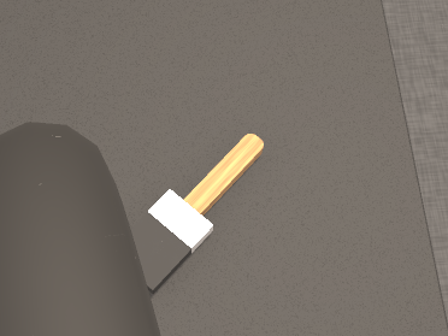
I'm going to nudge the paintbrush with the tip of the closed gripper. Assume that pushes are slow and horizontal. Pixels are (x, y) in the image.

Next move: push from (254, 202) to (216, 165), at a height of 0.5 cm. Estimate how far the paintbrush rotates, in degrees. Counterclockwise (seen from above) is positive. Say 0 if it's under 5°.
19
